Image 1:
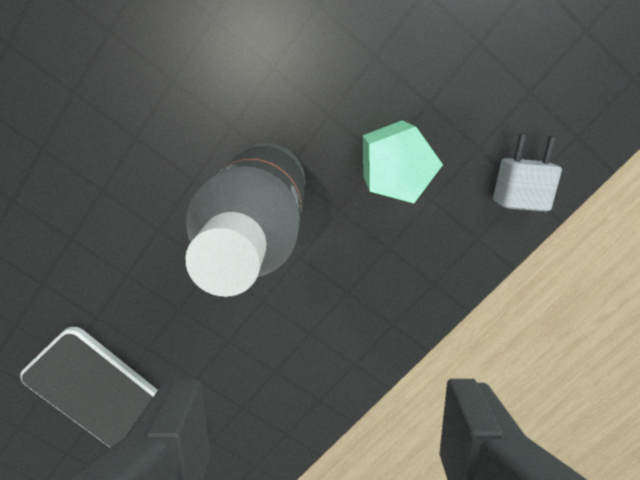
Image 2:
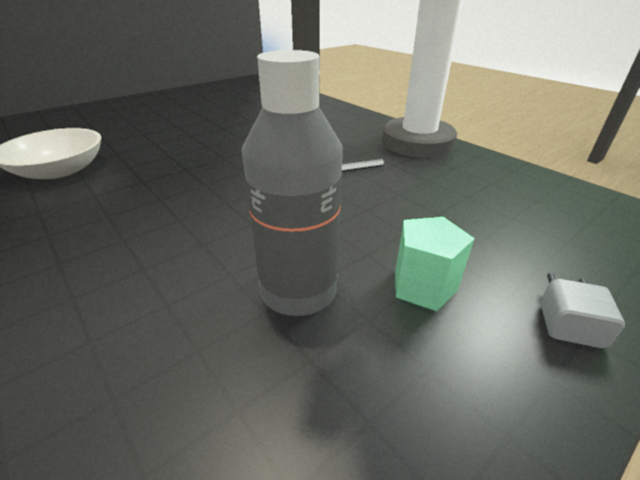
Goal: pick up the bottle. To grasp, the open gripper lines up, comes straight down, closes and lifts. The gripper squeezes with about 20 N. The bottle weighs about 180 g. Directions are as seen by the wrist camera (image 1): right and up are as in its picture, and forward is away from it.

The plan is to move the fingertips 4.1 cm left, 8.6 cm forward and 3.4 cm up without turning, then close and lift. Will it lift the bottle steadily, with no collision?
Yes

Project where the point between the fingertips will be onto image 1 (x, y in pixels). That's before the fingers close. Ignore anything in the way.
(227, 259)

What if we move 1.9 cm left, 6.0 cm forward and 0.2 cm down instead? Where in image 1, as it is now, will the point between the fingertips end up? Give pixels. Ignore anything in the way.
(272, 359)
